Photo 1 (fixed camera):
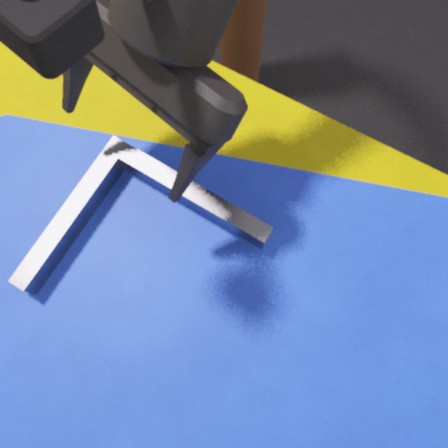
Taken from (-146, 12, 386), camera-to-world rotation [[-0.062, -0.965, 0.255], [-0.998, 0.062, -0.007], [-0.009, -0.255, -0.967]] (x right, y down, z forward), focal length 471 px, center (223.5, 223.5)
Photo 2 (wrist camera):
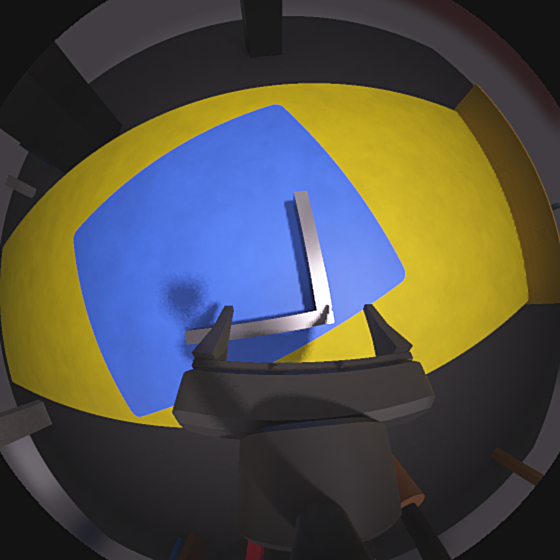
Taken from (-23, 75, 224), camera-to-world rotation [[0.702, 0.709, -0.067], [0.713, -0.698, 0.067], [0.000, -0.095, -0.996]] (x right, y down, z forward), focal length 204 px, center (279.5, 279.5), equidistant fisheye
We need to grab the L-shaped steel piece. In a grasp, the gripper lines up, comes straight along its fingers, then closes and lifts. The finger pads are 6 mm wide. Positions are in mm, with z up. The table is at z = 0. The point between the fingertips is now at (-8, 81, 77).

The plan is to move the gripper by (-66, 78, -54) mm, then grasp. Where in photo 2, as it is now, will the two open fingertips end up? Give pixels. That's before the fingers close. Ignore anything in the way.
(256, 209) and (345, 211)

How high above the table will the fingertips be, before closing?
23 mm

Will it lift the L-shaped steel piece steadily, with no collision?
No.

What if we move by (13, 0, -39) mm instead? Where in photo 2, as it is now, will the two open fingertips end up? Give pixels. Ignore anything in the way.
(253, 316) and (356, 315)

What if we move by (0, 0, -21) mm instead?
(238, 307) and (354, 305)

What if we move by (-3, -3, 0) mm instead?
(227, 307) and (358, 306)

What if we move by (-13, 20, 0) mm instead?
(240, 276) and (368, 276)
